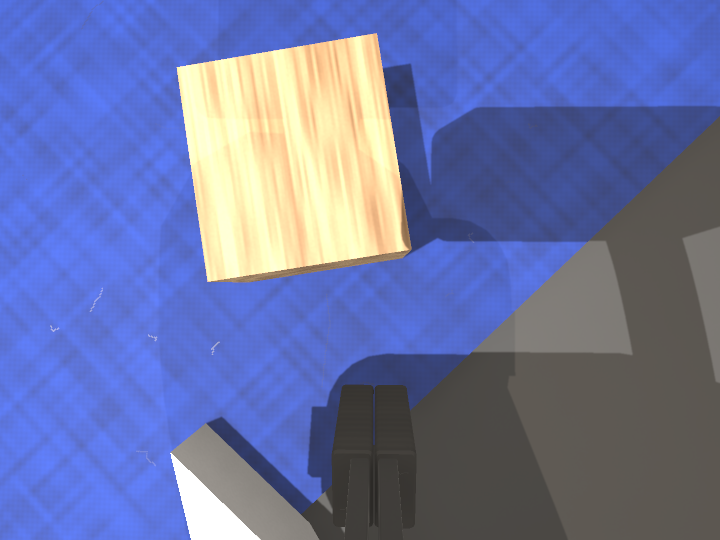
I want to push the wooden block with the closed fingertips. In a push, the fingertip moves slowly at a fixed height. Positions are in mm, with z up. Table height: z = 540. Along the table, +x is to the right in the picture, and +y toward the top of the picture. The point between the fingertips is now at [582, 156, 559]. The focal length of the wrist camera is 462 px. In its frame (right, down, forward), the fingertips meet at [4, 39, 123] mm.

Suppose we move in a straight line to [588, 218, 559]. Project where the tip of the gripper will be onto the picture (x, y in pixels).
[394, 182]

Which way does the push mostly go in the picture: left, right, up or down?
up

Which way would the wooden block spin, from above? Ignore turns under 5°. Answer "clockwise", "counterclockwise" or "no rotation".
counterclockwise

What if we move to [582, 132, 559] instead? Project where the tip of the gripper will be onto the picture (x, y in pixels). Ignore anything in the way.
[374, 506]

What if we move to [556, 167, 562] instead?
[274, 374]

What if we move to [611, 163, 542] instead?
[471, 375]

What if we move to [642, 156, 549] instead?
[585, 407]

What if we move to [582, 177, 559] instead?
[374, 336]
